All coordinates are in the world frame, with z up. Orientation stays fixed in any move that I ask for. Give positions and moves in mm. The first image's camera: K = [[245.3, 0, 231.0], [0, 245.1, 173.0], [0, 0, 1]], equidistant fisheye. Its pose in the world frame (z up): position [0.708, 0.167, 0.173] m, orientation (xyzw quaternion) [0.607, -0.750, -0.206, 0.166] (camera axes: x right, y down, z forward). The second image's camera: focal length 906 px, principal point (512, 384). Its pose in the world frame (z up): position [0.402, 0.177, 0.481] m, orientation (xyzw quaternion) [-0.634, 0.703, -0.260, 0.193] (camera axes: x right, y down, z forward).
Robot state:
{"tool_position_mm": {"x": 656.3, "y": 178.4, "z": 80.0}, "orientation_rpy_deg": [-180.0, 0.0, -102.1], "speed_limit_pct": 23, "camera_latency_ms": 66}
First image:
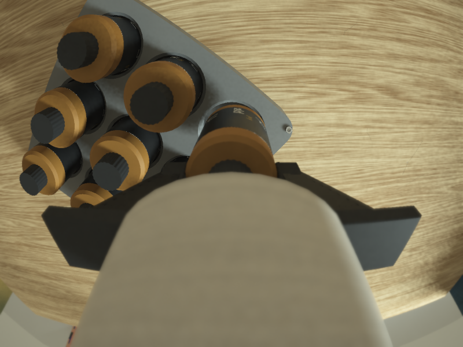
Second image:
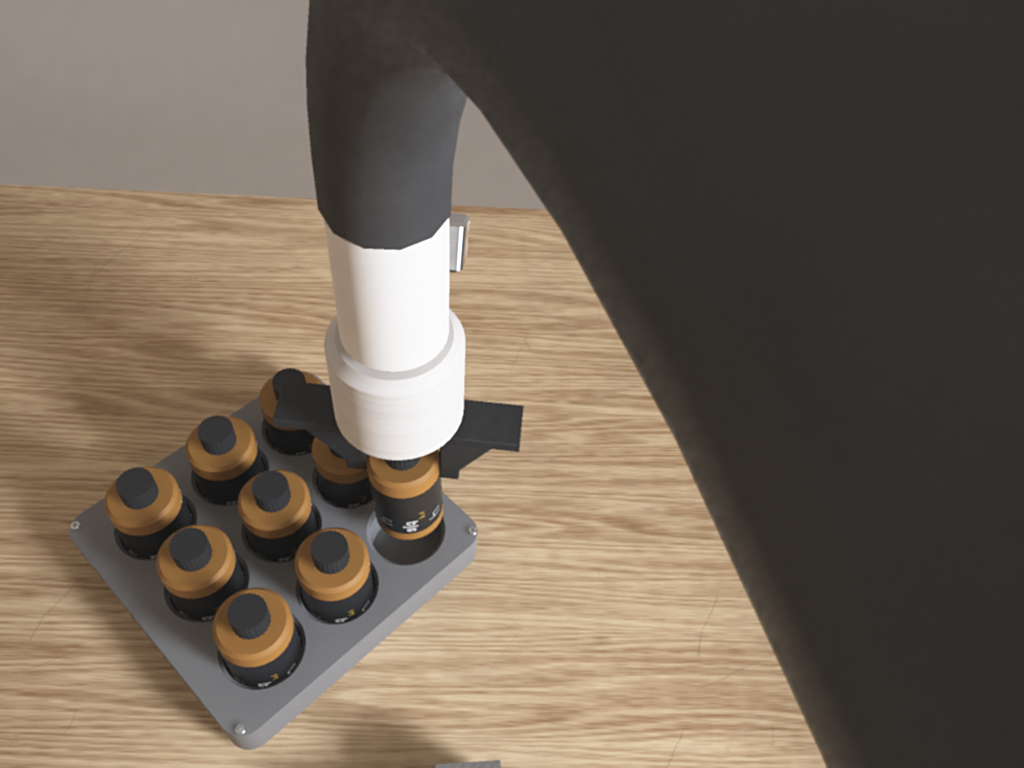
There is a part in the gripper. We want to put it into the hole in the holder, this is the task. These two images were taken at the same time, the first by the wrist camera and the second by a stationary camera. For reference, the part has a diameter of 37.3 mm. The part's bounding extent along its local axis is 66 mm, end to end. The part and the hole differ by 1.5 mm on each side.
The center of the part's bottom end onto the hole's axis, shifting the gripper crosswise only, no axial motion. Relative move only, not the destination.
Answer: {"x": -3.6, "y": 2.6, "z": 0.0}

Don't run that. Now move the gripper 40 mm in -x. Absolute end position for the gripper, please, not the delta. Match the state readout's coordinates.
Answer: {"x": 616.3, "y": 178.4, "z": 80.0}
